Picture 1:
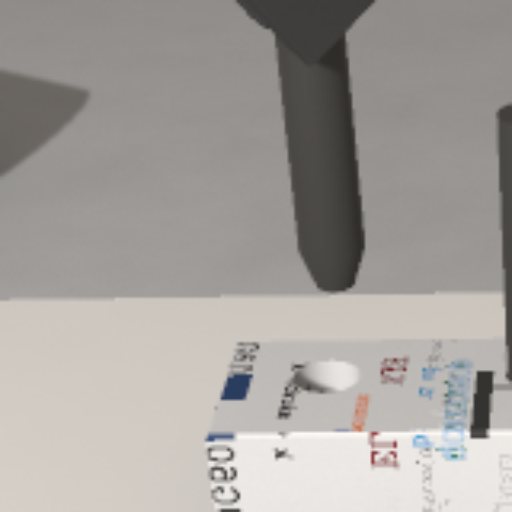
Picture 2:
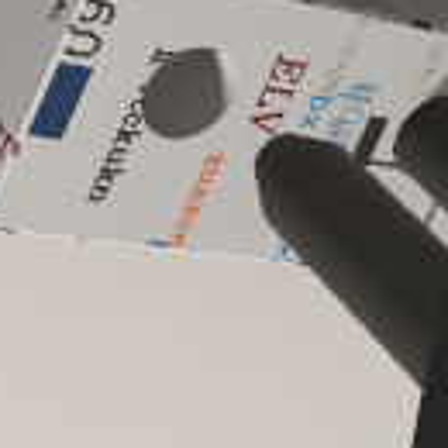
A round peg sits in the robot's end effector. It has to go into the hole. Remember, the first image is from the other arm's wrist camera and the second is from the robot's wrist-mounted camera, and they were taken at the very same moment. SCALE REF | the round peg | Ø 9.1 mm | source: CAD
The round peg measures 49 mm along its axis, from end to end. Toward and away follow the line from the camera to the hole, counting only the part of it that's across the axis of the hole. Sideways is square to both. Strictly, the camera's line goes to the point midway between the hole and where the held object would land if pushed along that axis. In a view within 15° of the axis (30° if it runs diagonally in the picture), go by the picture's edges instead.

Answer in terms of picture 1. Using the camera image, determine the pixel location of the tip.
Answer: (335, 284)

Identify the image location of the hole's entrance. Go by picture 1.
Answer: (326, 376)

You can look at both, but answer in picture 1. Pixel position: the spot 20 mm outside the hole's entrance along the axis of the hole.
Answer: (314, 245)

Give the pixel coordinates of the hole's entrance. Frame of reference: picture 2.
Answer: (189, 93)

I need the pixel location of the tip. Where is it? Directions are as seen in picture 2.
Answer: (280, 159)

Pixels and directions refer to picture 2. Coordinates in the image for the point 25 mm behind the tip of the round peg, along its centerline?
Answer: (423, 304)

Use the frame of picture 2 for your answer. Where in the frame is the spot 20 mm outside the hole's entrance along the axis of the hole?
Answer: (288, 203)

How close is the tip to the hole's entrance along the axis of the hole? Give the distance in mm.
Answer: 14 mm

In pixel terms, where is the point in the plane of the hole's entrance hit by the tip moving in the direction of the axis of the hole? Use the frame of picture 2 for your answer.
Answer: (214, 87)

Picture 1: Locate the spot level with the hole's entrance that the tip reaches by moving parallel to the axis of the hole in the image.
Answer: (343, 372)

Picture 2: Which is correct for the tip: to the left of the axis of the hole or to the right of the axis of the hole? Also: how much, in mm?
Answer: right, 2 mm

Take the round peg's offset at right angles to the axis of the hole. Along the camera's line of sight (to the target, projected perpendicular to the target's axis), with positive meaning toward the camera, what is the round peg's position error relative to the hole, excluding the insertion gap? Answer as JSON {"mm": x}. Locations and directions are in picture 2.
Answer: {"mm": -1}

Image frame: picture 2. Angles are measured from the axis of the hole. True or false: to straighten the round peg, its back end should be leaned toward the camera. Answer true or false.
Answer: false

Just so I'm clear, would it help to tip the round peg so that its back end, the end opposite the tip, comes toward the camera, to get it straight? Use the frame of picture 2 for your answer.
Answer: No
